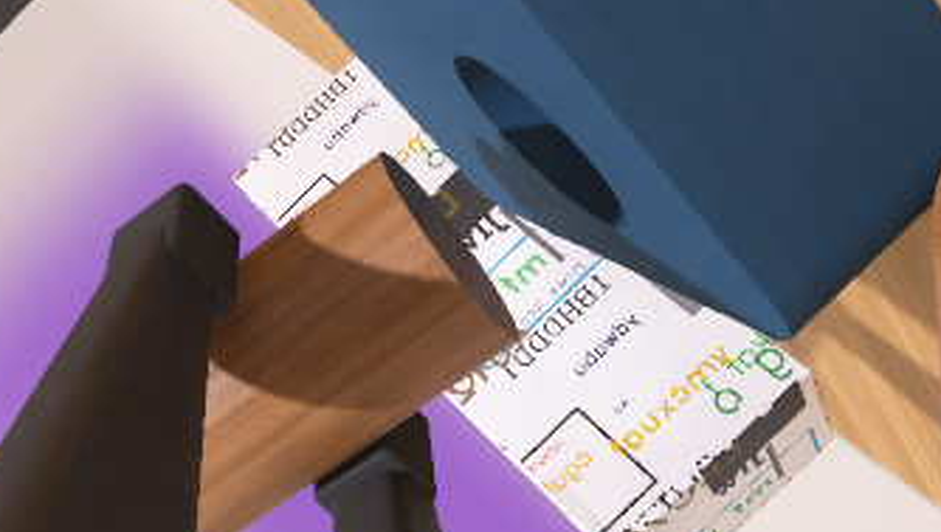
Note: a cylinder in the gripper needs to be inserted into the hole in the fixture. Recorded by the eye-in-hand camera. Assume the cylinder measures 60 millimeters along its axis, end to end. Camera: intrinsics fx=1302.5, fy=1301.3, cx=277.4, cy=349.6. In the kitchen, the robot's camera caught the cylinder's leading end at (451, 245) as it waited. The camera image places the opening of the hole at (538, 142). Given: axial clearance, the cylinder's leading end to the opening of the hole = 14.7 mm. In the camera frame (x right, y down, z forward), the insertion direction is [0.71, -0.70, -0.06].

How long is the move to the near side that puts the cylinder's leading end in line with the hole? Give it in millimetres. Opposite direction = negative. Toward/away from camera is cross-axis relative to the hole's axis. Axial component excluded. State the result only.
0.4

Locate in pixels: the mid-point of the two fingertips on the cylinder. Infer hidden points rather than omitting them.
(278, 334)

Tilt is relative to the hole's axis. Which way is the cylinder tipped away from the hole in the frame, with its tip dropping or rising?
dropping

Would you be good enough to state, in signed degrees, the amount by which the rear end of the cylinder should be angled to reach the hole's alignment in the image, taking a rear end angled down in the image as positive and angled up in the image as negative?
+8.4°

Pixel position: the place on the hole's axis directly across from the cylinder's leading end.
(442, 236)

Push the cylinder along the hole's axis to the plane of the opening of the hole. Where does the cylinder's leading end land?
(546, 151)

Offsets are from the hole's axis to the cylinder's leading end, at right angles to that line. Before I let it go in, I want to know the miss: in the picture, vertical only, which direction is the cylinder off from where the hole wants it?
Down

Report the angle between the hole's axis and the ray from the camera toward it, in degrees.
79.2 degrees

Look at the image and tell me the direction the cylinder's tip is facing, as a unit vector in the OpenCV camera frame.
[0.78, -0.57, -0.27]

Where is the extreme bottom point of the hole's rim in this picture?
(623, 226)

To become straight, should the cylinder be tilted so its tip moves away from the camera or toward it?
It should be tilted so its tip moves away from the camera.

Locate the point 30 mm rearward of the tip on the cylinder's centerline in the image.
(243, 396)

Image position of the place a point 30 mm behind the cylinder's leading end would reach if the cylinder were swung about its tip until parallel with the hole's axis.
(259, 433)

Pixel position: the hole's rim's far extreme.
(523, 157)
